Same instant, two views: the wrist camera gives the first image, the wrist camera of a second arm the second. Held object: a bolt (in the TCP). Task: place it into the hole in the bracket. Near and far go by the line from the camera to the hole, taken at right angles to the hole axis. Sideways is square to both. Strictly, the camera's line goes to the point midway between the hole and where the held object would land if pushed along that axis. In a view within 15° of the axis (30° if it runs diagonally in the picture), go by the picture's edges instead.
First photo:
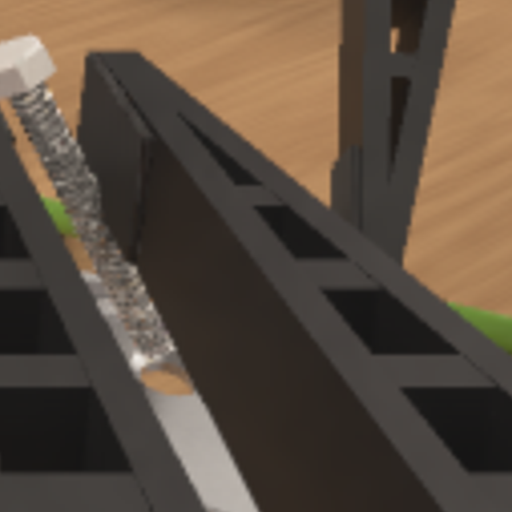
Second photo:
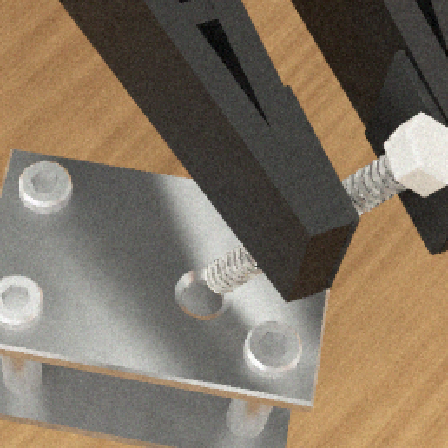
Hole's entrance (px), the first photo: (168, 371)
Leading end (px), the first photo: (157, 345)
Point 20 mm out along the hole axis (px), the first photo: (195, 190)
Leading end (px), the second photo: (217, 279)
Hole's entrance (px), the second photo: (203, 293)
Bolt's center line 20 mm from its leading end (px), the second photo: (343, 203)
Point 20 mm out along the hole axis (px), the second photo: (225, 196)
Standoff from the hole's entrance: 2.8 mm
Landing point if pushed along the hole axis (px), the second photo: (214, 291)
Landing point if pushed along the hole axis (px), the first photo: (154, 370)
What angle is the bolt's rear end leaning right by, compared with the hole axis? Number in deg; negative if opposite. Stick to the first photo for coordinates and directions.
-31
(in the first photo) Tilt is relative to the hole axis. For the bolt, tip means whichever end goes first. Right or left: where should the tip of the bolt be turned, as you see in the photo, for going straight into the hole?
left
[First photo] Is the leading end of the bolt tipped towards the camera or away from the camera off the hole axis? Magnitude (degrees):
0°
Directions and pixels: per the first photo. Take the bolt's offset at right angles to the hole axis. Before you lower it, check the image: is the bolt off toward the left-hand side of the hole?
Yes
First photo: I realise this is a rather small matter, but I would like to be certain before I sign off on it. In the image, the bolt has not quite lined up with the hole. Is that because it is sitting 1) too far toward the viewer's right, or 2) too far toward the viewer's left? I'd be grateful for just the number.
2
